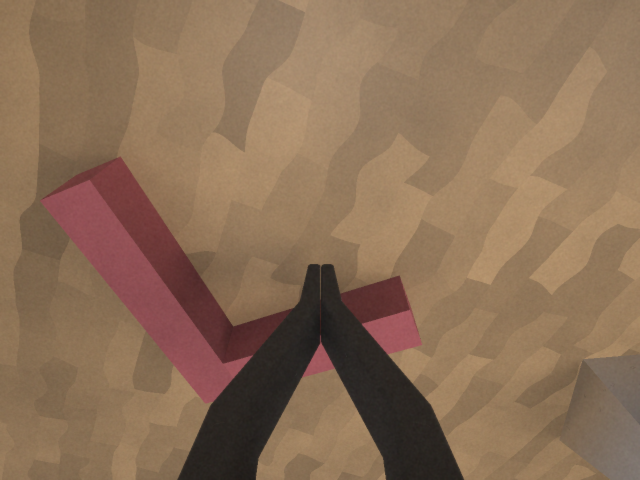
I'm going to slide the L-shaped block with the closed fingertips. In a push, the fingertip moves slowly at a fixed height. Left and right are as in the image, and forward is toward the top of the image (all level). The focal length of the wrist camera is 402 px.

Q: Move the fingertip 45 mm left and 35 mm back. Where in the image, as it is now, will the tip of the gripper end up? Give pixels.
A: (205, 359)

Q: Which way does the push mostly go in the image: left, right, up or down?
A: left

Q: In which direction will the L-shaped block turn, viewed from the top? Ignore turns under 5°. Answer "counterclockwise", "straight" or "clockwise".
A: clockwise
